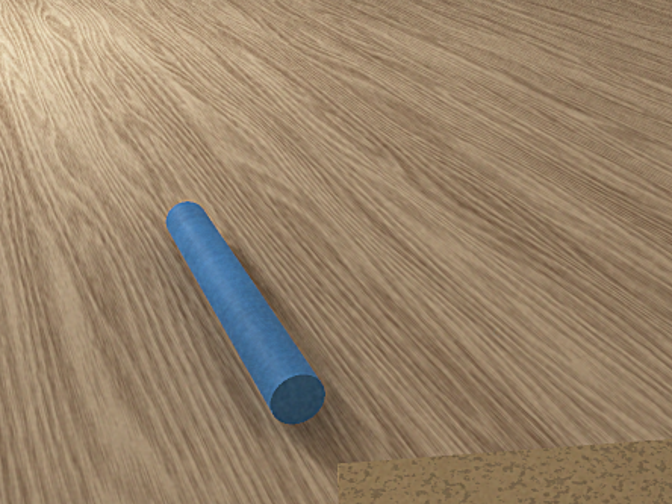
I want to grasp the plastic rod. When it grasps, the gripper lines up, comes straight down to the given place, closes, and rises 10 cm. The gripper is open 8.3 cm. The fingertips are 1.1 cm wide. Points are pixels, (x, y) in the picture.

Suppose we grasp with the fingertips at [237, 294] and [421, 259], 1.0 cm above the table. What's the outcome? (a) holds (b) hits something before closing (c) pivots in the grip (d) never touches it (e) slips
b
